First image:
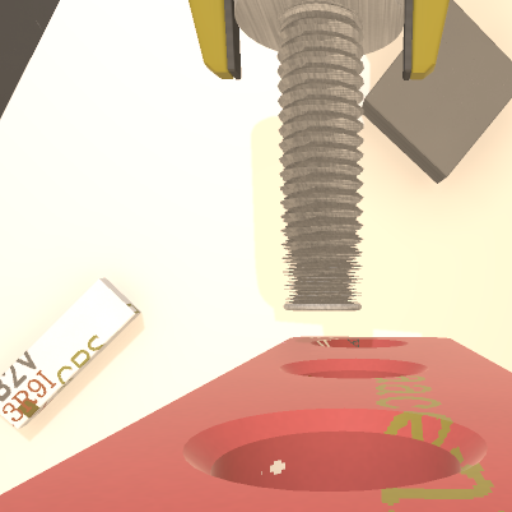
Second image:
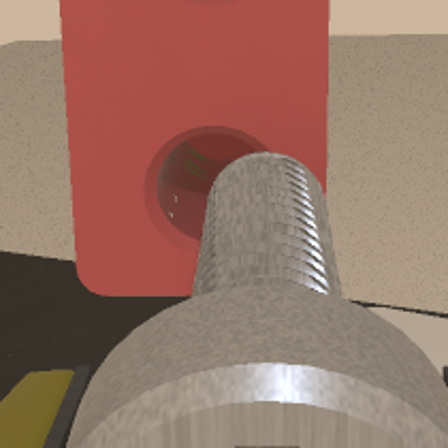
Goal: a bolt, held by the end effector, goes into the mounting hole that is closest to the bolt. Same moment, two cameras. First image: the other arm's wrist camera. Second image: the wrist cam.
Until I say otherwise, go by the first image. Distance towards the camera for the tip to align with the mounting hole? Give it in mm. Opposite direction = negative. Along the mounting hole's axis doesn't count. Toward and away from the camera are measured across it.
-0.5

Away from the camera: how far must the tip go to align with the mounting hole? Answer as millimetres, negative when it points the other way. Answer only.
0.5

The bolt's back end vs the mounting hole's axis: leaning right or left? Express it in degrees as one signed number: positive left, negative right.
0

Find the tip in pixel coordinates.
[322, 309]

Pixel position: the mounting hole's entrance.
[359, 342]

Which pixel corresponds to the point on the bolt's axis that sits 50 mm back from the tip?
[321, 91]

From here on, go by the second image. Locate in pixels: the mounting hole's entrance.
[214, 193]

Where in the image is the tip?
[266, 205]

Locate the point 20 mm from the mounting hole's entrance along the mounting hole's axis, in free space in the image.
[207, 241]

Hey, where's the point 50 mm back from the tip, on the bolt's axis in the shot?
[266, 378]

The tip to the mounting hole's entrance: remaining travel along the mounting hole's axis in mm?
8.2 mm

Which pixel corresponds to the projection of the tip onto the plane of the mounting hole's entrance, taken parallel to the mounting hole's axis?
[266, 187]

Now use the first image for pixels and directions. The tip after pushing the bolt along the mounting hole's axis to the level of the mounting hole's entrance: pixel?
[323, 343]

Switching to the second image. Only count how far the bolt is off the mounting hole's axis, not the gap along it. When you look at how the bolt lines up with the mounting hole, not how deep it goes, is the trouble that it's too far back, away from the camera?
No

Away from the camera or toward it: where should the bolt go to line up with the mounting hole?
Away from it
